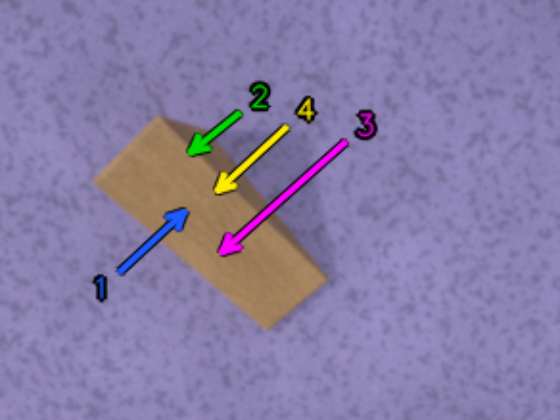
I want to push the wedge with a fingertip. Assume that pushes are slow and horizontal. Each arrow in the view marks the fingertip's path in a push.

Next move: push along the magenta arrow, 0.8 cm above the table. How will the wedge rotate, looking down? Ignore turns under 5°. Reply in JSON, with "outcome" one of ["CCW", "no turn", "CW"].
{"outcome": "CW"}
